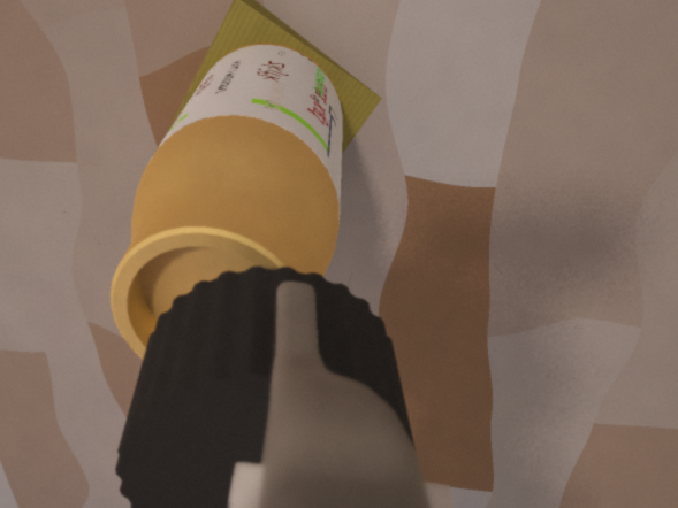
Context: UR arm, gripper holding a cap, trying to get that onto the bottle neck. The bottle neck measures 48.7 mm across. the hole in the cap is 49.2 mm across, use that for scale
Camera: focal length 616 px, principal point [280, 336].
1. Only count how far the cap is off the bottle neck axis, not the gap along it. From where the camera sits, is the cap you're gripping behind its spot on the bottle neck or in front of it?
In front

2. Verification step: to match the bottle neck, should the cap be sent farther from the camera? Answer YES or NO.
YES

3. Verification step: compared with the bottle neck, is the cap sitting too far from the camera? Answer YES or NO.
NO

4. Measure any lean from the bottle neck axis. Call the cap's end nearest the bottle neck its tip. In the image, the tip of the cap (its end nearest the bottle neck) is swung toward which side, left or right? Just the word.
left

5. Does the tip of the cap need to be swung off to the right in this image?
Yes.

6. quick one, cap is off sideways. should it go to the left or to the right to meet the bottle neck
to the left

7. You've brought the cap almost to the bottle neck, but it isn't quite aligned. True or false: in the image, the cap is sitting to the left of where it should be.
False
